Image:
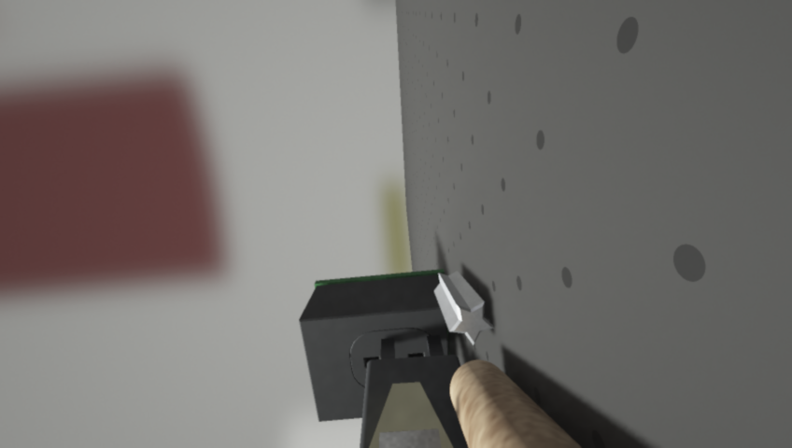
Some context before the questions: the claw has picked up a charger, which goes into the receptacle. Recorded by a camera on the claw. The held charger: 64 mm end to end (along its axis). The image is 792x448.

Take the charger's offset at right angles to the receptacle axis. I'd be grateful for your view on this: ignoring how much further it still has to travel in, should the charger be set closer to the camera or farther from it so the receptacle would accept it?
farther
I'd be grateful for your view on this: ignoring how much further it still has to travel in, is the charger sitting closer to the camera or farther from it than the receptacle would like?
closer
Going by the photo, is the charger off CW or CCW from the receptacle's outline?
It's off 2.2° CW.
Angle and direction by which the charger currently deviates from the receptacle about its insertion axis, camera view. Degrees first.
2.2° clockwise
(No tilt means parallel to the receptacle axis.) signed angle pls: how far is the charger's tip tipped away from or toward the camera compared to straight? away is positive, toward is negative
-2.7°
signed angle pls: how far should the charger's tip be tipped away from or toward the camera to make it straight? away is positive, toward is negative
+2.7°
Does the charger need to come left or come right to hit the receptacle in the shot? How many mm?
Left, 8 mm
